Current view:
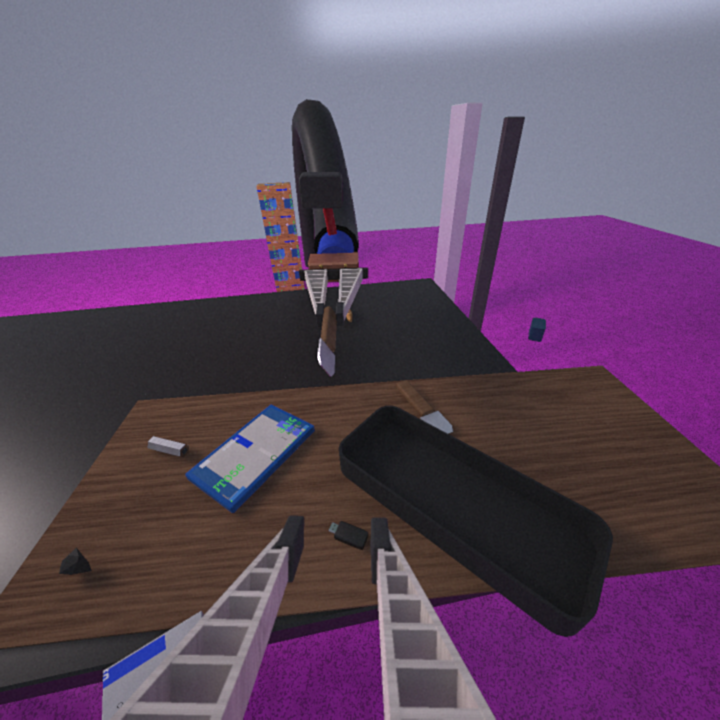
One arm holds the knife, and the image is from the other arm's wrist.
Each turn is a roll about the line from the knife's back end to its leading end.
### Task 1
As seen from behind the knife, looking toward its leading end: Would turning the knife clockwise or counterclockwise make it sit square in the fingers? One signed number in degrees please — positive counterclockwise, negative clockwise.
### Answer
27
